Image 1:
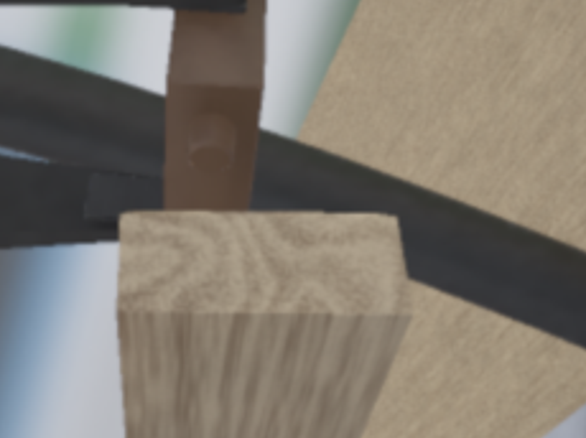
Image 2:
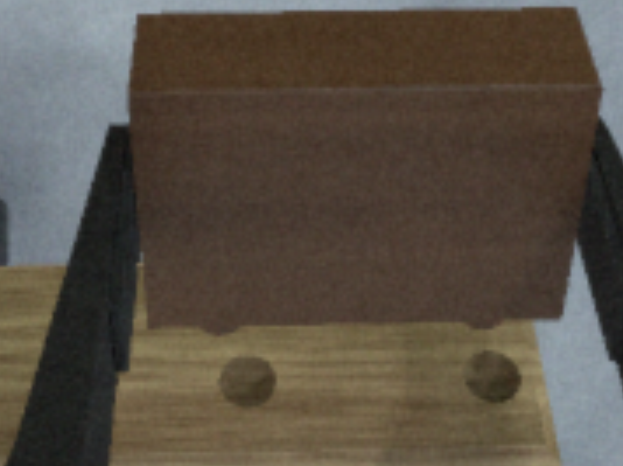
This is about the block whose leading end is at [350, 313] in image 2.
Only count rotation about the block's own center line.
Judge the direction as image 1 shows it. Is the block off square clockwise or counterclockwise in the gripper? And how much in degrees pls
0°
